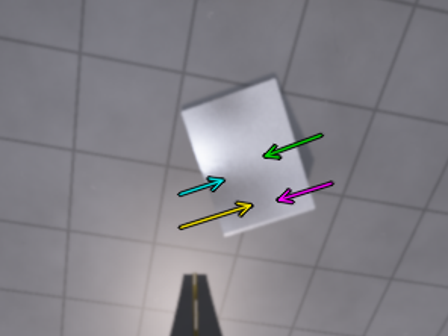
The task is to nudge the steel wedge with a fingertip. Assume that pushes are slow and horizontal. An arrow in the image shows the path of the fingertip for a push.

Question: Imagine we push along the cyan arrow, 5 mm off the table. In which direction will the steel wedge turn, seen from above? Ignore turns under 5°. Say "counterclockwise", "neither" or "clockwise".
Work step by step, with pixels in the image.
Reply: The push goes from (179, 194) to (222, 180).
In the image, it goes mostly right.
The center of mass is at (252, 172).
The push's line passes through the center of mass.
Pushing right, through the center of mass, slides it with almost no turn.
Answer: neither
